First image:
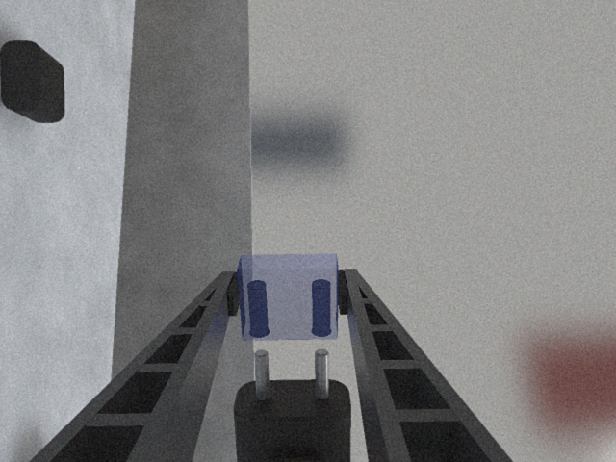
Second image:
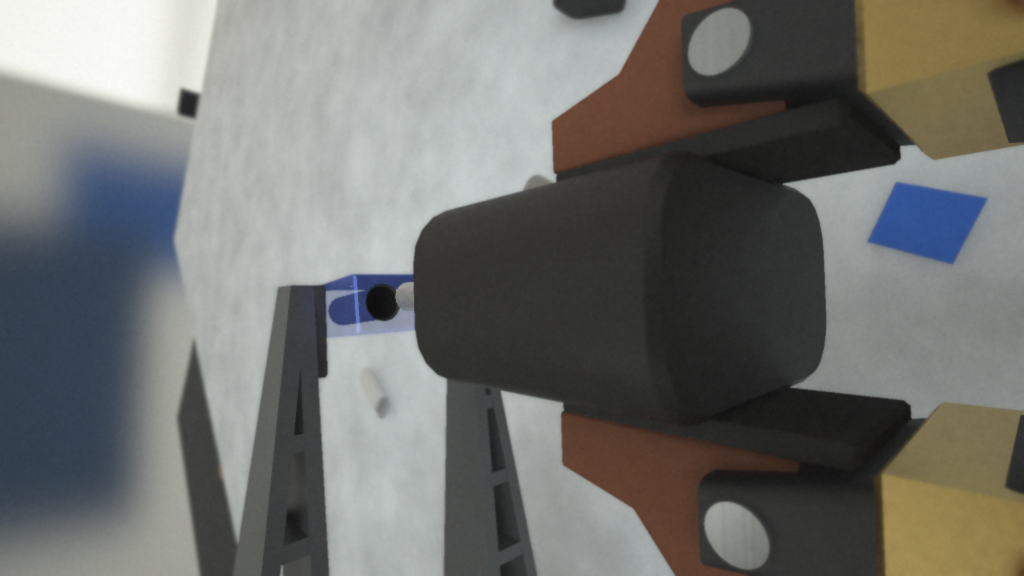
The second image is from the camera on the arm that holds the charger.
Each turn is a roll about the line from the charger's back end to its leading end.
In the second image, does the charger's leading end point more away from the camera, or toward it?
away
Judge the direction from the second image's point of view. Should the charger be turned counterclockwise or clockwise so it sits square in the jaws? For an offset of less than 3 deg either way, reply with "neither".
neither
